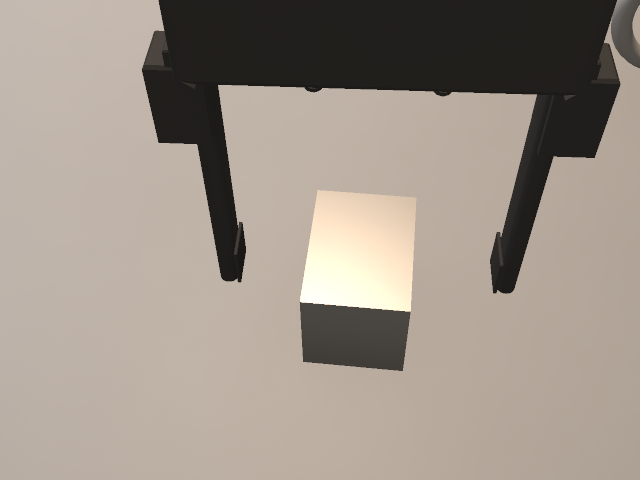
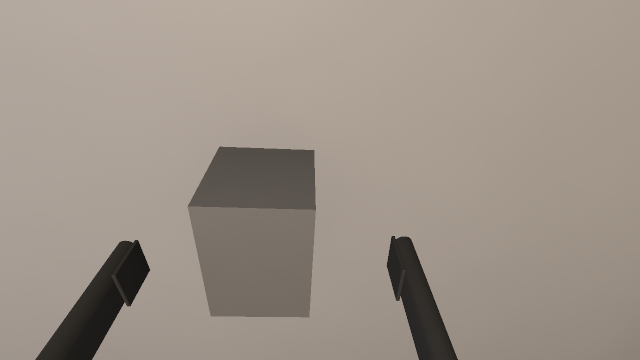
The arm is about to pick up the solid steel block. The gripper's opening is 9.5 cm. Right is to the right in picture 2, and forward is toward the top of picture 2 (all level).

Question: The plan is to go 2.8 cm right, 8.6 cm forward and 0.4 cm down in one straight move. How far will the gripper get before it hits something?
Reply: All the way
